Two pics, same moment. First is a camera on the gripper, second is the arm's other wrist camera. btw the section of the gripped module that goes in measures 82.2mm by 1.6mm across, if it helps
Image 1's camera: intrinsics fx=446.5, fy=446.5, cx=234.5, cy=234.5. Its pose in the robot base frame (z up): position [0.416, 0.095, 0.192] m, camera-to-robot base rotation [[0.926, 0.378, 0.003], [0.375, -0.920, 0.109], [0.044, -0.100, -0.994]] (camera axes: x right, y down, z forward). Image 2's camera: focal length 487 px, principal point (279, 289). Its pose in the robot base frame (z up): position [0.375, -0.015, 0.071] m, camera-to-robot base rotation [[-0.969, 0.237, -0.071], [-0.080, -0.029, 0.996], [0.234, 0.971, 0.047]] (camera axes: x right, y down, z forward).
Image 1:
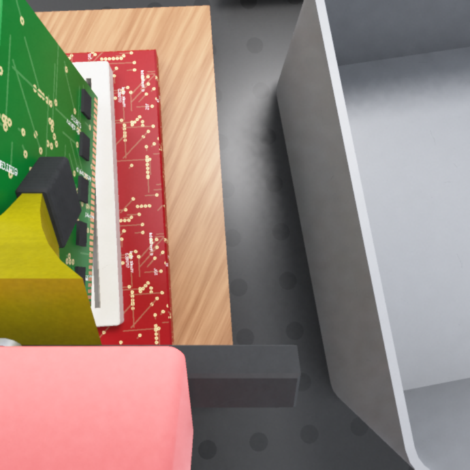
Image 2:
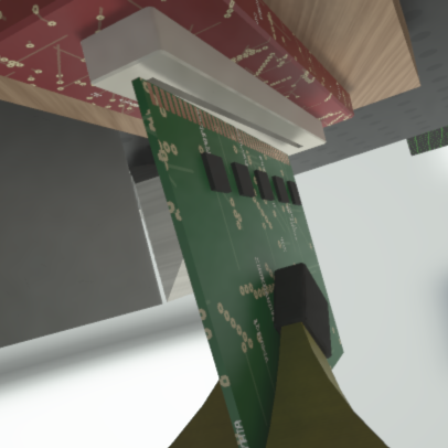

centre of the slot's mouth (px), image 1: (93, 190)
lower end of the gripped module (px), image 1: (92, 212)
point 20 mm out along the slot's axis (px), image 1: (75, 177)
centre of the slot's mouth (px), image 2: (248, 124)
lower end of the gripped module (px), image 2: (236, 129)
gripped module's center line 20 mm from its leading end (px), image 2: (260, 212)
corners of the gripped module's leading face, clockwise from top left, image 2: (137, 83), (146, 79), (286, 152), (281, 154)
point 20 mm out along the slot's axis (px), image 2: (267, 203)
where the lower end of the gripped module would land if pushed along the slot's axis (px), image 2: (233, 117)
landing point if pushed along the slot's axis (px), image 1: (94, 213)
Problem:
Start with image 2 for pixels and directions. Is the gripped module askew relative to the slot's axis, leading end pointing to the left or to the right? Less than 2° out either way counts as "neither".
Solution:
left
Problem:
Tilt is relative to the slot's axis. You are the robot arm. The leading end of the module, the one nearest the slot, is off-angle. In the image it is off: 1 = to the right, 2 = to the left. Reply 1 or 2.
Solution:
2
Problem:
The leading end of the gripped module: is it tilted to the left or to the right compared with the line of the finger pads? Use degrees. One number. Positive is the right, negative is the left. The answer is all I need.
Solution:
0
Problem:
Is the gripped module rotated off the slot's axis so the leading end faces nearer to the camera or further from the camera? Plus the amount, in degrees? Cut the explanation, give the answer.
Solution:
1° further
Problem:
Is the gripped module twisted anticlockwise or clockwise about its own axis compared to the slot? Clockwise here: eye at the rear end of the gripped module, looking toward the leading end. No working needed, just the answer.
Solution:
clockwise
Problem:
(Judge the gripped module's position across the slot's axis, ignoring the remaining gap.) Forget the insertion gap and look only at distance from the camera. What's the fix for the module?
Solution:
Move it away from the camera.
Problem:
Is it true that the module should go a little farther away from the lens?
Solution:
Yes
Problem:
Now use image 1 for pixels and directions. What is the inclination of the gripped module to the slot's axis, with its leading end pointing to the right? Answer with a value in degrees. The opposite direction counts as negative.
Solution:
3
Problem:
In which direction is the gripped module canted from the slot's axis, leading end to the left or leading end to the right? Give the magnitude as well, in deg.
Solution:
3° right
